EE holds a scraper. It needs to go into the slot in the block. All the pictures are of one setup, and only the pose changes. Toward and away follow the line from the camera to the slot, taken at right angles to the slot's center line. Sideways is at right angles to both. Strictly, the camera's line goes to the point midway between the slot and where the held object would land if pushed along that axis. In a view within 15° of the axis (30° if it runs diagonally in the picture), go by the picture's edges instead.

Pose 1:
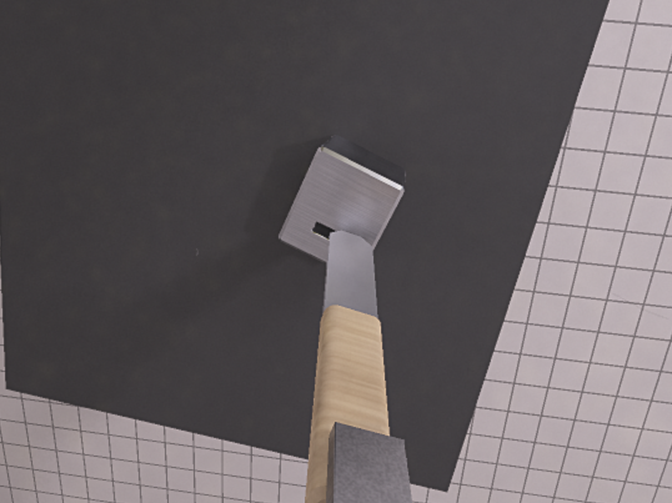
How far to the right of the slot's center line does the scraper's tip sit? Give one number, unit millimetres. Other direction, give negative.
5.6

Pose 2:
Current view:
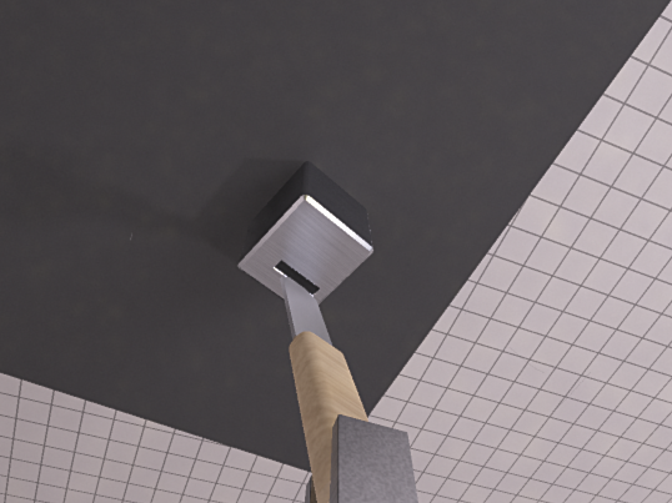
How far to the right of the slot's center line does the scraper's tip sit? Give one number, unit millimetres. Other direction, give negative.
-0.1

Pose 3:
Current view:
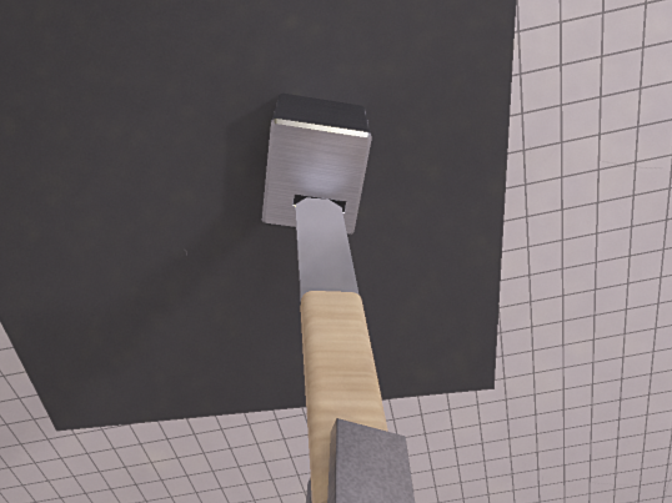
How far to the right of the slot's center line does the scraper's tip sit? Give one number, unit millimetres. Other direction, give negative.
-1.1

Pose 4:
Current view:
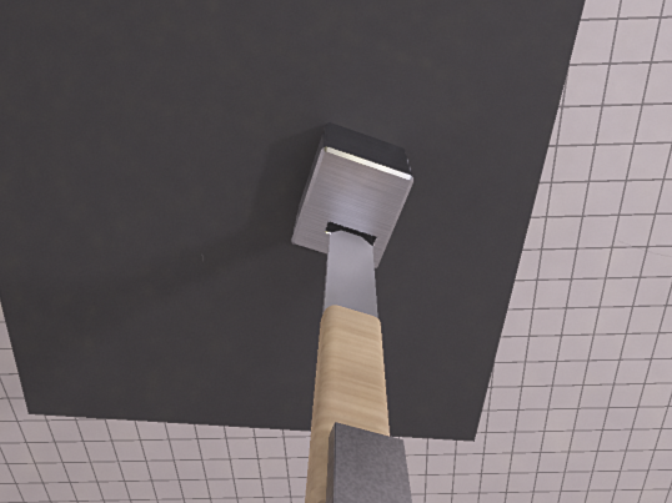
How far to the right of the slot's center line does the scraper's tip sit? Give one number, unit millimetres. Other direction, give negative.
0.0

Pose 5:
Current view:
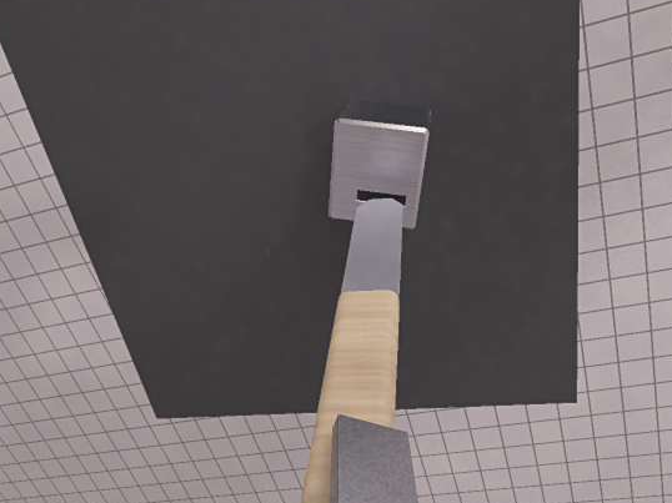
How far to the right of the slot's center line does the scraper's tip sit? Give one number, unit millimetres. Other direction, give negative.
0.0

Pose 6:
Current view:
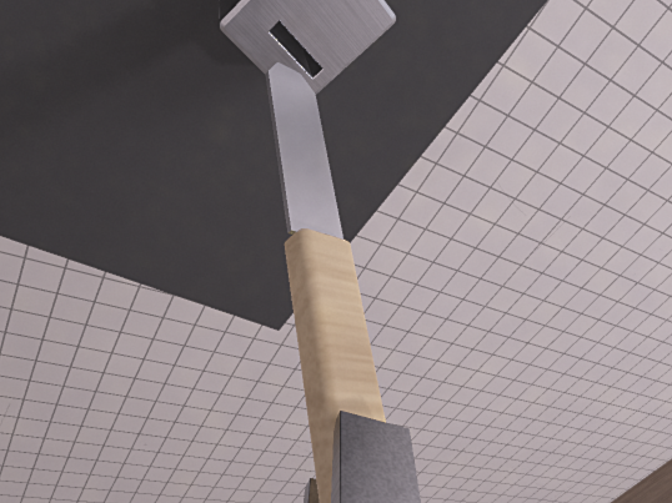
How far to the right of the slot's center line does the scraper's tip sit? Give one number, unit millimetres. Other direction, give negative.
-4.9

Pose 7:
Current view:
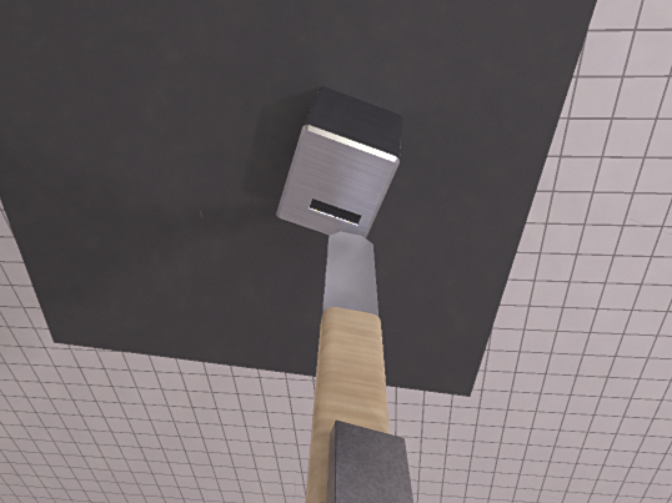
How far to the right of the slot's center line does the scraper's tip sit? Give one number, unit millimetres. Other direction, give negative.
9.4

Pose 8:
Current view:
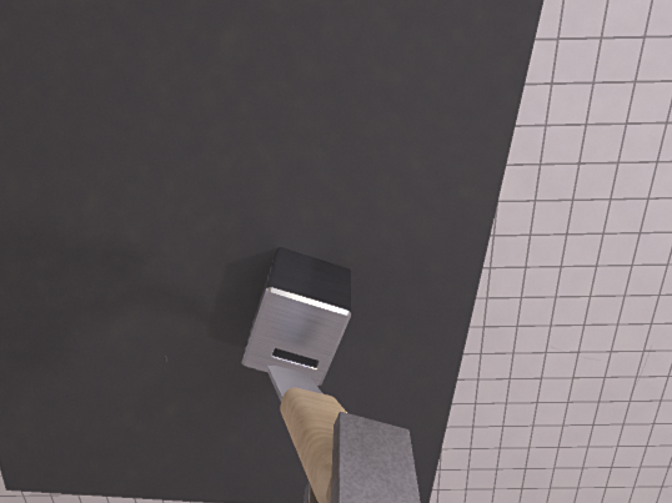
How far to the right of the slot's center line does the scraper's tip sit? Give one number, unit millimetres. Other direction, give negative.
-4.2
